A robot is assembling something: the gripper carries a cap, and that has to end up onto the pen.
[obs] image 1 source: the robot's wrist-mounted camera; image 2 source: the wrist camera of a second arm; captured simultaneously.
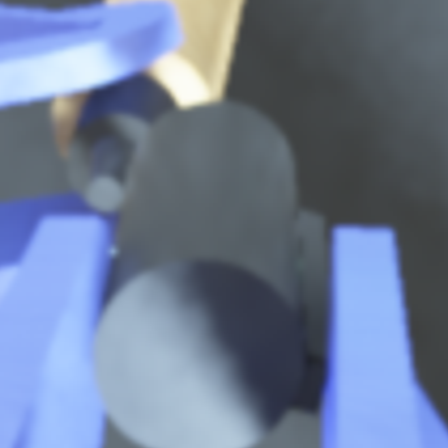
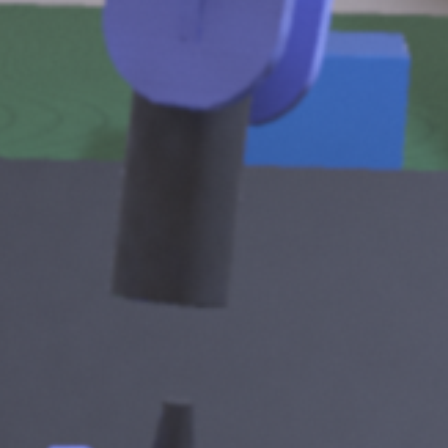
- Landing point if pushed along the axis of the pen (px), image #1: (219, 141)
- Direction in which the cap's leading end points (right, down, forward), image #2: [-0.11, 0.99, -0.06]
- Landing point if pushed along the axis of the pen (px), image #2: (160, 381)
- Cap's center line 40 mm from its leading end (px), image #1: (198, 359)
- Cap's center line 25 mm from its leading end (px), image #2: (189, 119)
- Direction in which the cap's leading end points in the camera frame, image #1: [-0.07, -0.14, 0.99]
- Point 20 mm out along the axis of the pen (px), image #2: (194, 239)
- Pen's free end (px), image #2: (178, 400)

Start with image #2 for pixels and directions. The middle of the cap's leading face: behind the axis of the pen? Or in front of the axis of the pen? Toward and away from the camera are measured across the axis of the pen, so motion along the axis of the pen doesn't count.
Behind

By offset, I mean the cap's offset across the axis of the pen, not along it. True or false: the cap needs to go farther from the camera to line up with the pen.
False
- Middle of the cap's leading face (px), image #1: (212, 176)
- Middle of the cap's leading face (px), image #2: (168, 301)
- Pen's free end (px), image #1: (105, 194)

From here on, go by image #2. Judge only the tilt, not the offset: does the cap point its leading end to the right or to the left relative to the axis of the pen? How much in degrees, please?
Left, 1°
